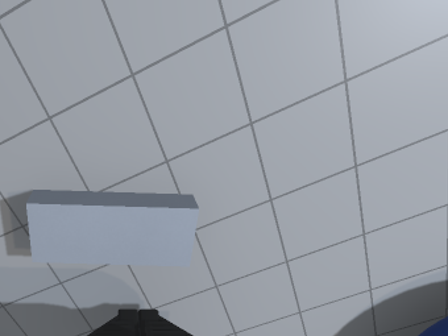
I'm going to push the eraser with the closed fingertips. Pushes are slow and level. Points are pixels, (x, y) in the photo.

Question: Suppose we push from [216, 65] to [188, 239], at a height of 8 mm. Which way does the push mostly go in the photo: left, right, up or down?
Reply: down

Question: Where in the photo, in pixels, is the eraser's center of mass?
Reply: [112, 228]

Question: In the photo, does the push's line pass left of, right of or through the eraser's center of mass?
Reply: Right of it

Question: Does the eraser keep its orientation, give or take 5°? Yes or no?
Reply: No
